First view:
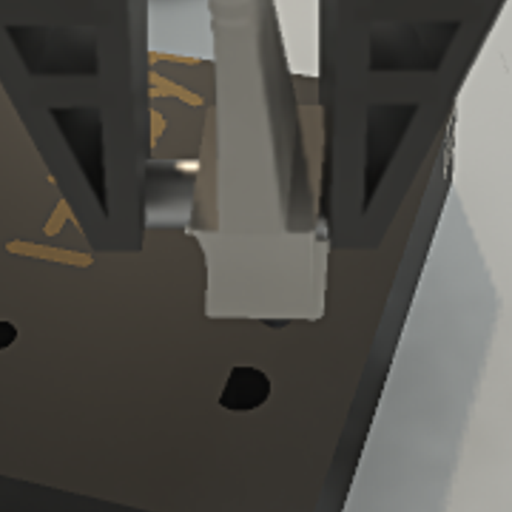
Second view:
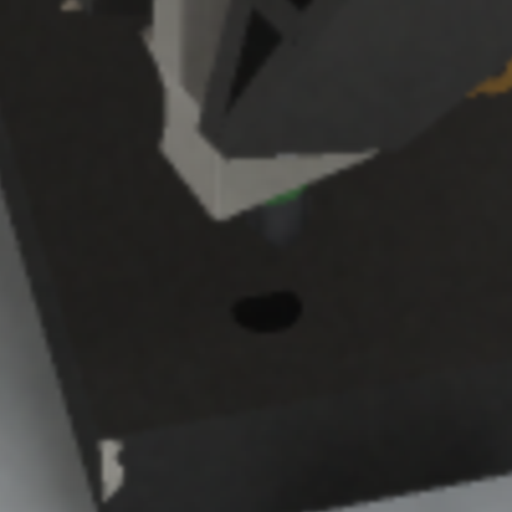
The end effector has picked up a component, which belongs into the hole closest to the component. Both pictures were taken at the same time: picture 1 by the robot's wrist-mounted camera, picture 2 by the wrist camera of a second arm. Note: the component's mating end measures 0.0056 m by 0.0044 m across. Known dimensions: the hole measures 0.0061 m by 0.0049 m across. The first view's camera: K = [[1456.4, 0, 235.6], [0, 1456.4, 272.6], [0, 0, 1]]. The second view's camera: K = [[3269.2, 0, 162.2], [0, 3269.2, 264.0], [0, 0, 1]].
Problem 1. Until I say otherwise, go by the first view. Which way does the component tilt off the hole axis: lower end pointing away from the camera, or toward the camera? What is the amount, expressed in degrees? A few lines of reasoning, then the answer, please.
If it were straight, the component would be seen about 42° from end-on
It's seen about 37° from end-on
Its rear end leans 42 - 37 = 5° toward the camera, so its lower end points away from the camera
Answer: 5° away
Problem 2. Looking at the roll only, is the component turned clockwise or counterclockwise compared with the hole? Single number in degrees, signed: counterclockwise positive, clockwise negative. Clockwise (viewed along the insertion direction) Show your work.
Across its lower end, its midline runs from [266, 317] to [287, 318]
Matched to the hole, that would run from [267, 316] to [287, 320]
So it's rolled about 12° counterclockwise
Answer: +12
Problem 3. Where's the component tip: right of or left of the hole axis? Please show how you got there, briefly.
Lower end at [277, 318], hole at [241, 388]
Gap along the axis ≈ 11.8 mm
Pushed straight in, it lands at [282, 393]
Its miss has a component of 39.8 px right
Scale that way ≈ 9.55 px/mm
Offset = 39.8 / 9.55 = 4.2 mm
Answer: Right
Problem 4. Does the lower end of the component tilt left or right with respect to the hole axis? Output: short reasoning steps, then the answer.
Lower end at [277, 318]
30 mm back along its center line: [251, 100]
If it were straight, that would be at [261, 79]
The difference has a component of 11.0 px left
At about 12.04 px/mm, that's 11.0 / 12.04 = 0.9 mm
Its rear end leans asin(0.9 / 30) = 2° that way, so its lower end points right
Answer: Right
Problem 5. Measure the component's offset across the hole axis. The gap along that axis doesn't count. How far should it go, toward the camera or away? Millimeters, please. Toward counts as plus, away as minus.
-1.1 mm
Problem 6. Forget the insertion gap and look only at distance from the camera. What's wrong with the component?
Too close to the camera.
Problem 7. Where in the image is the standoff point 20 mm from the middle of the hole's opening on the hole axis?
[228, 255]
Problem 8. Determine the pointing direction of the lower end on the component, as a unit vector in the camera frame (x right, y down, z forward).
[0.09, 0.62, 0.78]
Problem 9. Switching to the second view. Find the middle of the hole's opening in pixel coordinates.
[266, 309]
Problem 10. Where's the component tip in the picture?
[282, 237]
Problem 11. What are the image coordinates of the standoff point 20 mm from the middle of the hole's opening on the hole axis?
[261, 130]
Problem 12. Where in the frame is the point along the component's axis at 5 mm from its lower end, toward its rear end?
[275, 193]
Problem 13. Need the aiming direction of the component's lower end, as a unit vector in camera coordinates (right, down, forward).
[0.13, 0.72, 0.69]
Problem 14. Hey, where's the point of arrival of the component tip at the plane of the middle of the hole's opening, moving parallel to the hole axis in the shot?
[284, 341]
